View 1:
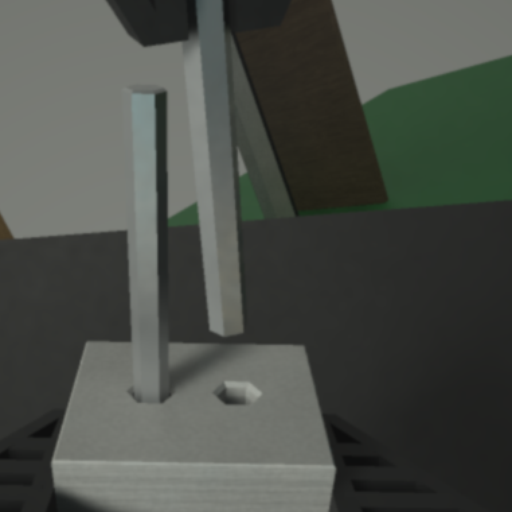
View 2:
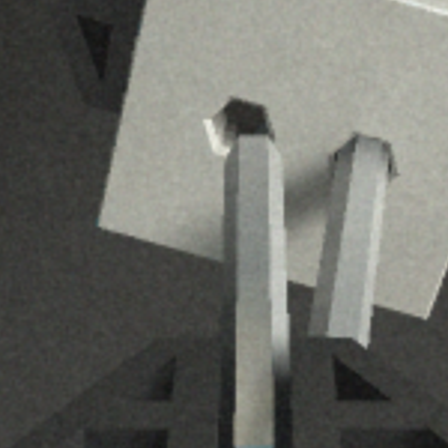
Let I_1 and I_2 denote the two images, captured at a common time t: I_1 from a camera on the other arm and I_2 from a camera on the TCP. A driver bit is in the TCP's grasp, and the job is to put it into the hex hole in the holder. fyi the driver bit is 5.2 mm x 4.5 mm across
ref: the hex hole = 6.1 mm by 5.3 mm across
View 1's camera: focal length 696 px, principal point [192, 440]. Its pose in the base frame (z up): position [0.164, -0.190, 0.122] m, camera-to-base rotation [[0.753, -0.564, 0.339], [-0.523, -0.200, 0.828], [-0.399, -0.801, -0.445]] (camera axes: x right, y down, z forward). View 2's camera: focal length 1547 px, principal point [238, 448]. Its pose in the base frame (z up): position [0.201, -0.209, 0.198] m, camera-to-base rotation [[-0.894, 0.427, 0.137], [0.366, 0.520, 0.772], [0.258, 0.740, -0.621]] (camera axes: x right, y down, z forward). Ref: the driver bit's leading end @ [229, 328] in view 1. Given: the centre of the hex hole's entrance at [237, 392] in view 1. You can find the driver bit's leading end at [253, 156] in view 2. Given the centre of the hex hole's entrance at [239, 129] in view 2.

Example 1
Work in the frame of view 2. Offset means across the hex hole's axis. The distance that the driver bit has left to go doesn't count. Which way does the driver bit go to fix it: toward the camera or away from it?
Away from the camera, 4.4 mm.
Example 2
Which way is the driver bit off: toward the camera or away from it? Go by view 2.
Toward the camera, 4.4 mm.
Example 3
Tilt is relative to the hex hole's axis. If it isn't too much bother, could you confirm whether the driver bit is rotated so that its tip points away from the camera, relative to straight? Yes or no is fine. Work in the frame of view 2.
Yes
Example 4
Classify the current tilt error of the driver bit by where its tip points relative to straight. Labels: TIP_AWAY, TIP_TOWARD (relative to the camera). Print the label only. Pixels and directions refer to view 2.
TIP_AWAY
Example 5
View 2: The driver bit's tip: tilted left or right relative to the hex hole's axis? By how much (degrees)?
left, 7 degrees
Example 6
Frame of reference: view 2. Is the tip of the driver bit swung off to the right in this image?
No.
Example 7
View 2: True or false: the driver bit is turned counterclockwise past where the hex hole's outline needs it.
True
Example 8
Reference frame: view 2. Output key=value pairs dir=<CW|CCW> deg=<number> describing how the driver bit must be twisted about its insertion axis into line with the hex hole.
dir=CW deg=14
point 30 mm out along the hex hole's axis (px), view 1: [249, 185]
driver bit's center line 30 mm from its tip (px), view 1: [209, 79]
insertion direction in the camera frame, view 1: [-0.01, 0.81, 0.58]
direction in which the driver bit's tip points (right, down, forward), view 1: [0.10, 0.78, 0.62]
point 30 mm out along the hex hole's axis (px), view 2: [194, 291]
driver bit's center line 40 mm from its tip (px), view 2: [254, 413]
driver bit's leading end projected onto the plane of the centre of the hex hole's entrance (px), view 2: [269, 95]
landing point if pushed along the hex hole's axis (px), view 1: [225, 408]
